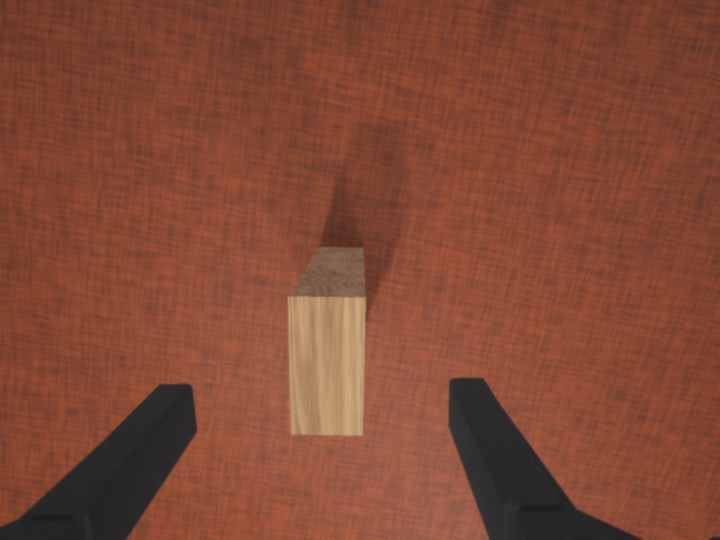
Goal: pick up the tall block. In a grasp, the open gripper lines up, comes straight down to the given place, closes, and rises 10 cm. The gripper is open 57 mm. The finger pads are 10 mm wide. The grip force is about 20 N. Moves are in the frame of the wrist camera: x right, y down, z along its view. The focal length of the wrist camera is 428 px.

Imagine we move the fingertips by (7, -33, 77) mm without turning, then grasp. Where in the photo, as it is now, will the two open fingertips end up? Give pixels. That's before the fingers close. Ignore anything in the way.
(286, 265) and (427, 261)

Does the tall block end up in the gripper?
No.

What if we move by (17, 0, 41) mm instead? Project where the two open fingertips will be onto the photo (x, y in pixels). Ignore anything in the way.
(296, 367) and (473, 363)

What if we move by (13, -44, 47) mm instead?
(287, 233) and (457, 229)

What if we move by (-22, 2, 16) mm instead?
(135, 397) and (350, 393)

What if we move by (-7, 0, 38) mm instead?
(219, 369) and (399, 365)

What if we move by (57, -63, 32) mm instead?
(425, 164) and (615, 159)

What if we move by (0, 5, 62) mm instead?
(260, 366) and (413, 362)

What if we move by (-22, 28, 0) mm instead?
(97, 532) and (349, 528)

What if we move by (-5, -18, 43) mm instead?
(231, 311) and (405, 307)
